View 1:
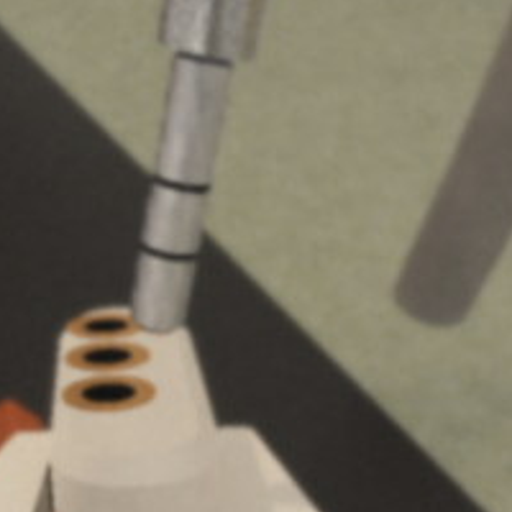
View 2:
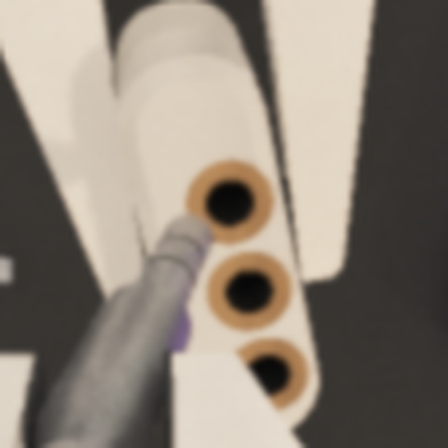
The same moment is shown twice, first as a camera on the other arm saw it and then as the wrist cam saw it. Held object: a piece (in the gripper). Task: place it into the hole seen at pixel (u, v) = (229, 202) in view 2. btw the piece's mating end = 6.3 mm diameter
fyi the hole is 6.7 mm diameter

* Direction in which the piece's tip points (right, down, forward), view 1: [-0.17, 0.86, 0.49]
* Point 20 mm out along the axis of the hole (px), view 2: (242, 256)
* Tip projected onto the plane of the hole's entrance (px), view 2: (186, 216)
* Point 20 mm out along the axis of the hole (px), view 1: (99, 224)
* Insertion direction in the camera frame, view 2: [-0.01, -0.44, 0.90]
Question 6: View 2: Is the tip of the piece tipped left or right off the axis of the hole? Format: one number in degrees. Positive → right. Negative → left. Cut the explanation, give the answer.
11
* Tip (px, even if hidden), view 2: (189, 236)
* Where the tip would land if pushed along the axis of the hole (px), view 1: (156, 389)
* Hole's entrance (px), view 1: (108, 392)
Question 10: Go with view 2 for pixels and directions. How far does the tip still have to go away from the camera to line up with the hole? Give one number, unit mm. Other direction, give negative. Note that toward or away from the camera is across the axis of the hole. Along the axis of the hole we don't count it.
-0.6
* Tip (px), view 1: (155, 327)
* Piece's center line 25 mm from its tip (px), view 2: (153, 309)
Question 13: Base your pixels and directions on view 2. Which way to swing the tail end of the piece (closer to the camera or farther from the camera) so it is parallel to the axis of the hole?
Farther
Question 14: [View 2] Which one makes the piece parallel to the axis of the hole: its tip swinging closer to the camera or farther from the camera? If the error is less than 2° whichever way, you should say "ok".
Closer
